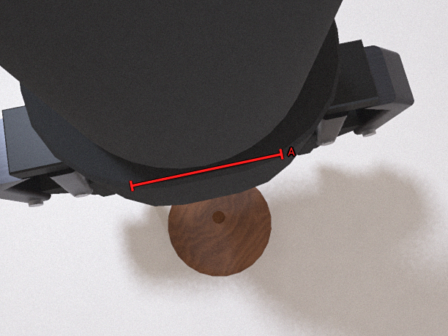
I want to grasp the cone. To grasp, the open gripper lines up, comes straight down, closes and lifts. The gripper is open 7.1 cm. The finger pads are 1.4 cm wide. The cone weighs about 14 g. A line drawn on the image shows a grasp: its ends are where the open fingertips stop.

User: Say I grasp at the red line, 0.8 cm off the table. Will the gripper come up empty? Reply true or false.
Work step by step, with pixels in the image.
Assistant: Open fingertips: (131, 185) and (281, 154)
Way in: clear.
The fingers overlap it by 0.2 cm from their tips.
They meet a corner or a slope.
That's too steep for friction to hold.
Answer: true
